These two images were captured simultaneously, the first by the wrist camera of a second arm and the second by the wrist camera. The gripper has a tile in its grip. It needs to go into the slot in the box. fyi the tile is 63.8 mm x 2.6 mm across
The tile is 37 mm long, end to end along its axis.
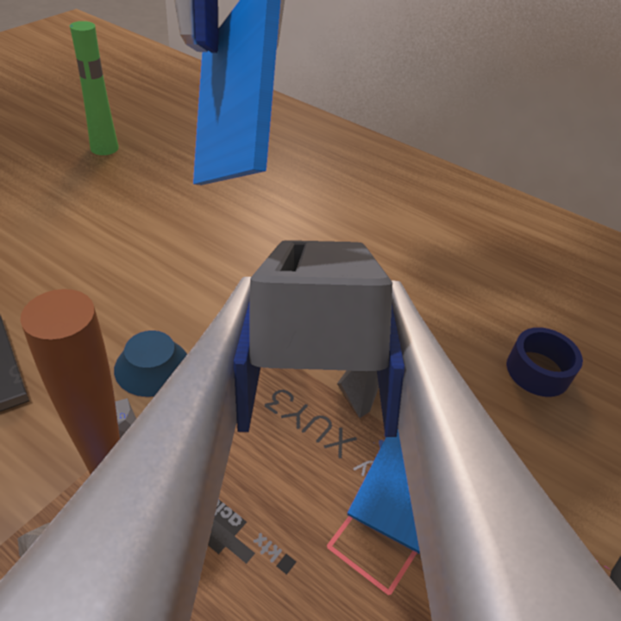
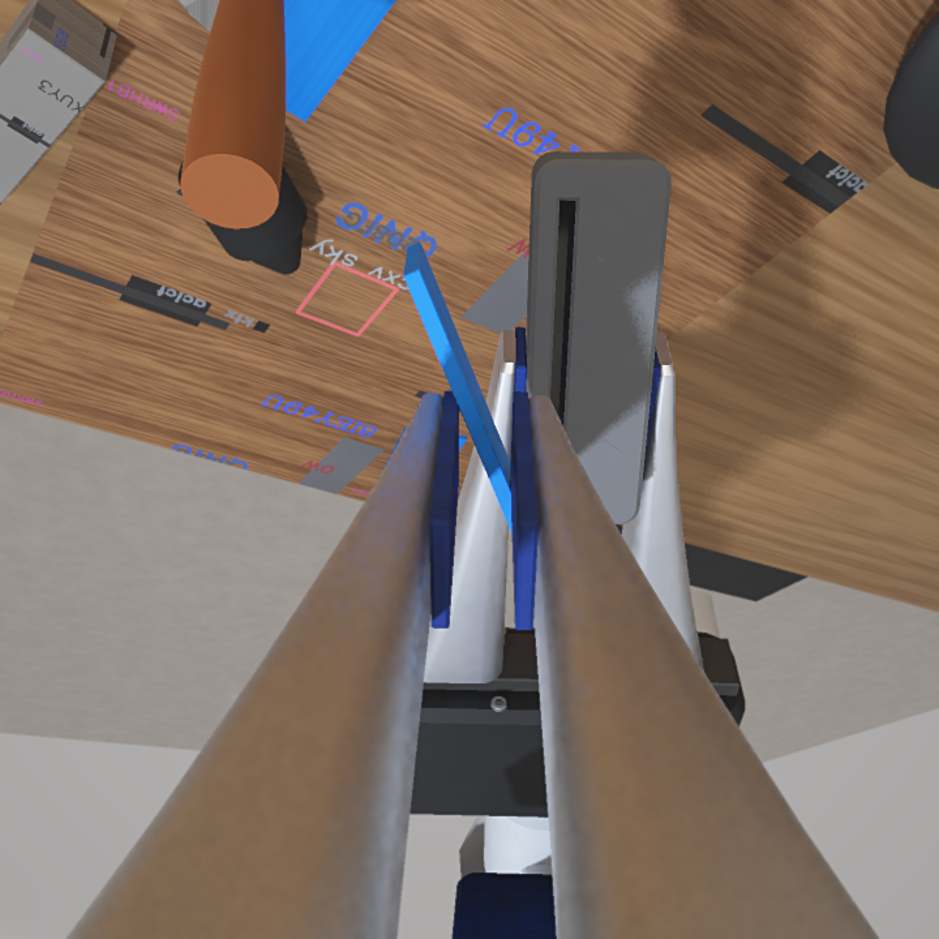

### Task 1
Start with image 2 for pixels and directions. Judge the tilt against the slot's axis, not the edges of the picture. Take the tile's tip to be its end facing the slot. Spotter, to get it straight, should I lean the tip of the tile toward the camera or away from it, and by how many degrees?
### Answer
Toward the camera, 4°

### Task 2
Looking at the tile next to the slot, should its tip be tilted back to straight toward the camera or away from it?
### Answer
Its tip should be tilted back toward the camera.

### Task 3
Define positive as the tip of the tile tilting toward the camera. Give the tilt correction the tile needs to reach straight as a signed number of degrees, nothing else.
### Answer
4

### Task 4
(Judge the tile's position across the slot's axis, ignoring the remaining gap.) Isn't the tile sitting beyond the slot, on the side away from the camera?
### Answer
Yes

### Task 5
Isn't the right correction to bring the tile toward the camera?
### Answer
Yes

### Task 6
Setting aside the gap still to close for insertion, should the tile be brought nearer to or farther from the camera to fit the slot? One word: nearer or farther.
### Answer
nearer

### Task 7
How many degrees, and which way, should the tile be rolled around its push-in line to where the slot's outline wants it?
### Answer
22° clockwise.

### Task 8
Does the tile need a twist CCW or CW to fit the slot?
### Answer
It needs a 22° twist CW.

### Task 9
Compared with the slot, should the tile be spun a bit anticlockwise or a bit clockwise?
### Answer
clockwise

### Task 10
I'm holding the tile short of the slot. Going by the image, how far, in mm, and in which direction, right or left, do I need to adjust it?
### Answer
17.7 mm, right

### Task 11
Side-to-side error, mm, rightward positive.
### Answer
-17.7 mm

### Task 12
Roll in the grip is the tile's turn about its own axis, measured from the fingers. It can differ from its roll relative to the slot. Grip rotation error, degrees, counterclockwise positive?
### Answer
+22°

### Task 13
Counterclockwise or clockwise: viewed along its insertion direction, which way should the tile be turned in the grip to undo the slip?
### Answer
It should be turned clockwise in the grip.

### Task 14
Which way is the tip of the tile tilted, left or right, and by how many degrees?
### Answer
Left, 4 degrees
